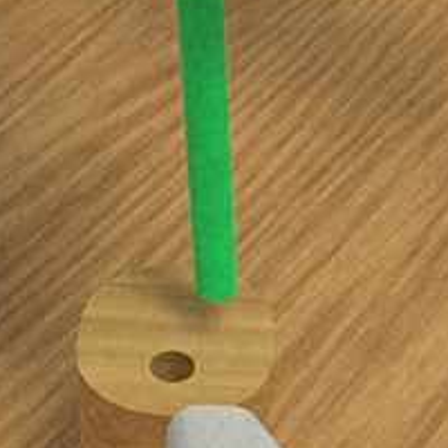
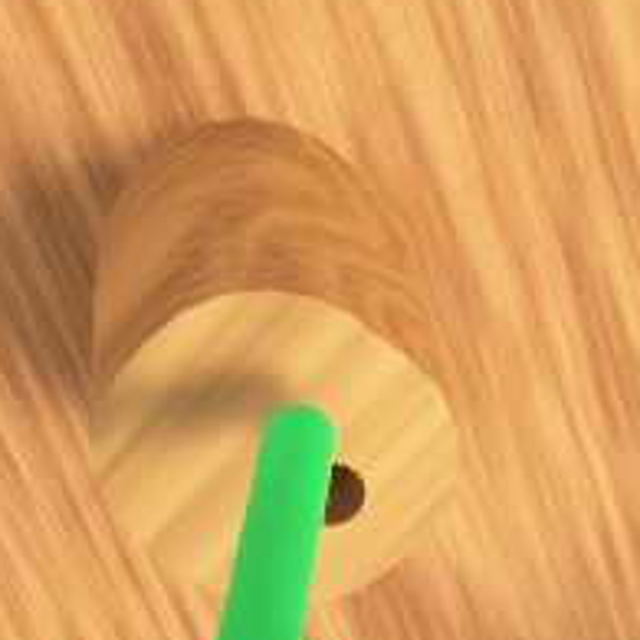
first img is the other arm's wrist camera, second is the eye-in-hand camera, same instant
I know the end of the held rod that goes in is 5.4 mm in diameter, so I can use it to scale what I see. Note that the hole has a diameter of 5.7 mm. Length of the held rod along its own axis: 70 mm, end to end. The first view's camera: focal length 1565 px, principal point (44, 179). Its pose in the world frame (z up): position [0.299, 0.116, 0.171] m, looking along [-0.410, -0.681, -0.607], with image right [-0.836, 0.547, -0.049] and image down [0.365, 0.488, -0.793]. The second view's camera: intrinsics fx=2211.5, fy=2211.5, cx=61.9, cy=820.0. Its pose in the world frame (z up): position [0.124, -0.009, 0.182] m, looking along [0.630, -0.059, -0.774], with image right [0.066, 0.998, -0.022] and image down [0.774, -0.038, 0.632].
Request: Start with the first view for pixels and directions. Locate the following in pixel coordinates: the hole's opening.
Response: (172, 366)
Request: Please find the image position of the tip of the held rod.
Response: (216, 291)
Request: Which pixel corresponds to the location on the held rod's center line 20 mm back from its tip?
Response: (208, 152)
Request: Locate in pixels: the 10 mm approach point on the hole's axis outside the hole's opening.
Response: (172, 307)
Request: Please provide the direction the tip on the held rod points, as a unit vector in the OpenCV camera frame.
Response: [0.10, 0.87, 0.48]
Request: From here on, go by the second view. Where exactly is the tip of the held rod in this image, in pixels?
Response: (300, 434)
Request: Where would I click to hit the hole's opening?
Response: (328, 495)
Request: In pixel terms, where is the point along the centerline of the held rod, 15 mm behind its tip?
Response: (279, 537)
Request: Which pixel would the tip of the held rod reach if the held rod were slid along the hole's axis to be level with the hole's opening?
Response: (295, 394)
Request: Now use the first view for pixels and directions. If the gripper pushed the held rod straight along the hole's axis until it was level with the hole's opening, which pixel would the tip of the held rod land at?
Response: (215, 326)
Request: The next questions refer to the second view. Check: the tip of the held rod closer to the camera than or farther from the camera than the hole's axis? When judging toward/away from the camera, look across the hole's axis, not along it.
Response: closer
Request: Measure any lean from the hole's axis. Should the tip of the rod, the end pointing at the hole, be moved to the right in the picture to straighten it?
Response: No
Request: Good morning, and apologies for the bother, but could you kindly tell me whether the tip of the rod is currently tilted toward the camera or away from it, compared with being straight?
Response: Away
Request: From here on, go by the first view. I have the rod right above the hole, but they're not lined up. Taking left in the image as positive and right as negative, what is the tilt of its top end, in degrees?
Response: 4°
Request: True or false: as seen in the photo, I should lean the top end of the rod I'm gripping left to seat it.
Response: False
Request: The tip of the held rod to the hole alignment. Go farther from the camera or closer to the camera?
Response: closer
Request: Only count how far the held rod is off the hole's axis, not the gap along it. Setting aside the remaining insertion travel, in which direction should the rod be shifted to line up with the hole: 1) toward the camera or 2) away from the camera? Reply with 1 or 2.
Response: 1
